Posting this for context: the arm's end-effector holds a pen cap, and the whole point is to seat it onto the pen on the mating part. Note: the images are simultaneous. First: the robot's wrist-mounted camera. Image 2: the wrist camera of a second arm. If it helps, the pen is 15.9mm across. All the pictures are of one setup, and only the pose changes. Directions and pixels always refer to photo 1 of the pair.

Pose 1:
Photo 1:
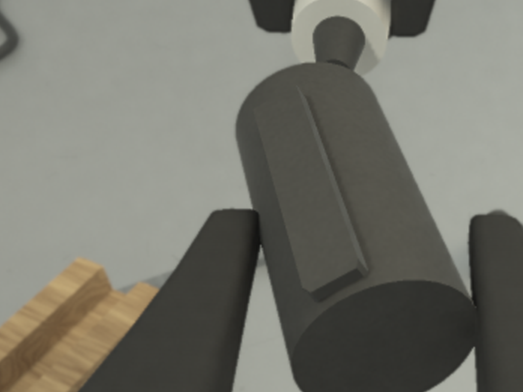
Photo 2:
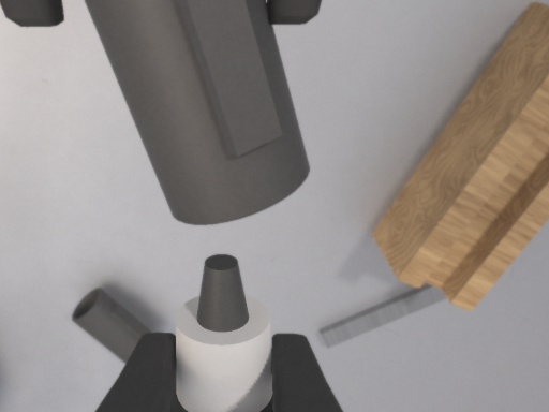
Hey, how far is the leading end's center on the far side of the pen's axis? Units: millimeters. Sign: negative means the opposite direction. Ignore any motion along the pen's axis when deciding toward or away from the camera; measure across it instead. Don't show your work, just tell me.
1.8

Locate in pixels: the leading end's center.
[308, 124]

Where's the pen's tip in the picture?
[334, 73]

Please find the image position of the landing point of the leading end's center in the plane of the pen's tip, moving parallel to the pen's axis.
[315, 81]

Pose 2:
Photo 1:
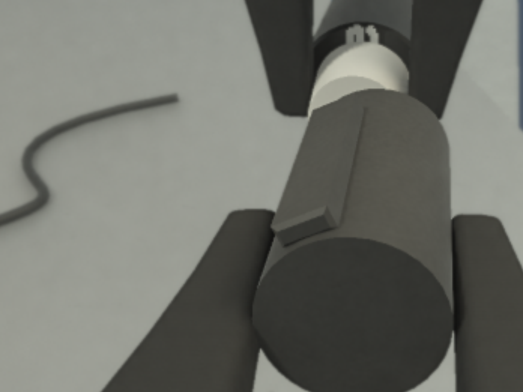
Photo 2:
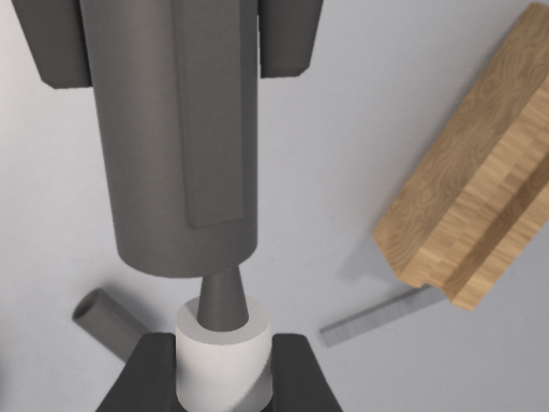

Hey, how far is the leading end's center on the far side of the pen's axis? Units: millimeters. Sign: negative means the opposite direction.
-1.3

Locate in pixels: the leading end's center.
[378, 155]

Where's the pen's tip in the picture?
[348, 146]

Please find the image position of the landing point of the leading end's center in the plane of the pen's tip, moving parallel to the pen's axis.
[380, 145]

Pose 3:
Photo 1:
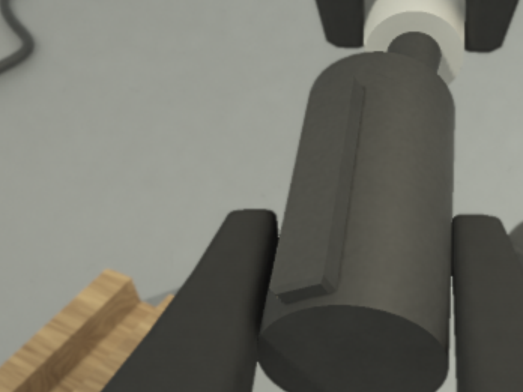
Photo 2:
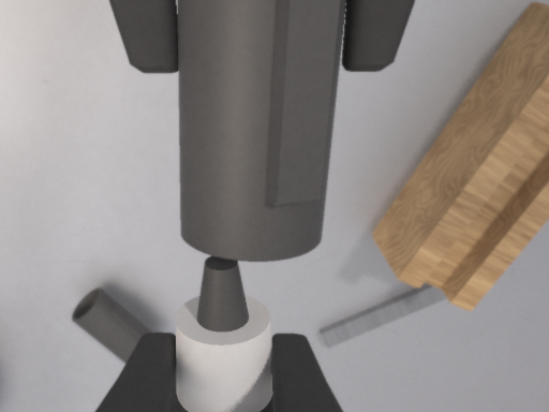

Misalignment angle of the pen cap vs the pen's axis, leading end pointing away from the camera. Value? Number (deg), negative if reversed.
-6

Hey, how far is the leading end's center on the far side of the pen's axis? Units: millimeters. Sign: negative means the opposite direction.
0.2

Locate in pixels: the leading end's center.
[381, 110]

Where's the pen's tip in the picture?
[413, 92]

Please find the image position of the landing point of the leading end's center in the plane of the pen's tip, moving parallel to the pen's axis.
[382, 92]

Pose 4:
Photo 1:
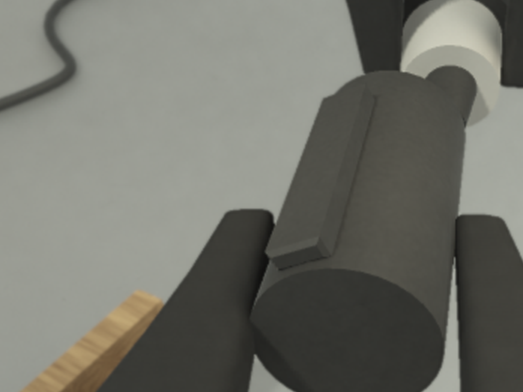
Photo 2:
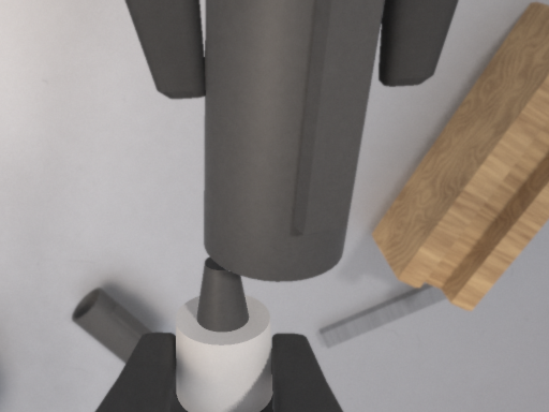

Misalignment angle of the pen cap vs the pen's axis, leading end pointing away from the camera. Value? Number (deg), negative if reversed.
2

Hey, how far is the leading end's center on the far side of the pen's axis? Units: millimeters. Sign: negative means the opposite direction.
0.4

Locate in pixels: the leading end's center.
[393, 134]

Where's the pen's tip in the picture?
[448, 125]

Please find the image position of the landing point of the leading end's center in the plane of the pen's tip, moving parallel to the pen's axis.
[394, 123]

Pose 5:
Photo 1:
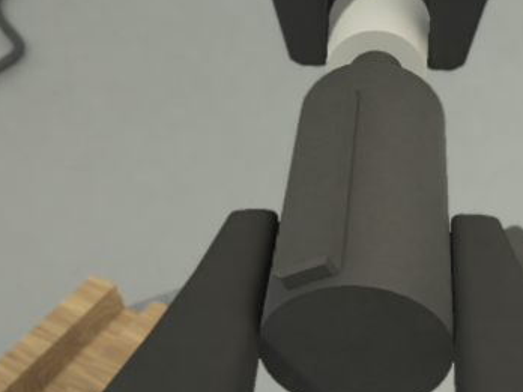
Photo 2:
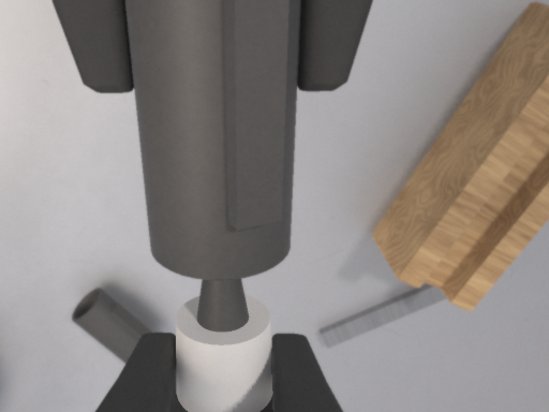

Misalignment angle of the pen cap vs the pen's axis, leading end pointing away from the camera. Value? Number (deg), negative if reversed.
0

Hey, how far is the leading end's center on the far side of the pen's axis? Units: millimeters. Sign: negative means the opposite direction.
0.0

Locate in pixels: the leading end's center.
[372, 122]

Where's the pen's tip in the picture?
[373, 111]

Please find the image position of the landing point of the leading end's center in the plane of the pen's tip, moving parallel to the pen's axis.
[373, 111]
